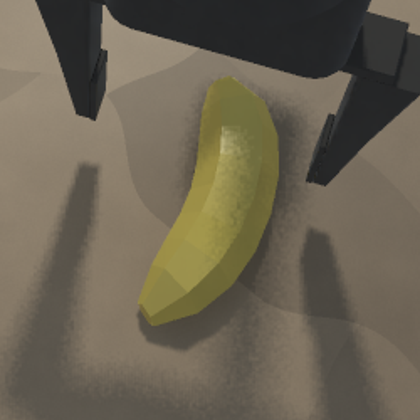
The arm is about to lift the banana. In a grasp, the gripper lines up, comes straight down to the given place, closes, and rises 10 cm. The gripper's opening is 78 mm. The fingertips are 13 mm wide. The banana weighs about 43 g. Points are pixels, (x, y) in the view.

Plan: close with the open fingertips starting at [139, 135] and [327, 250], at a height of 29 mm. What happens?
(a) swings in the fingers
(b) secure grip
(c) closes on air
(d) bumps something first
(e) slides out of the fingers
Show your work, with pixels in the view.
Way in: clear.
Between the pads: nothing. They close 2 mm short of it.
Answer: c
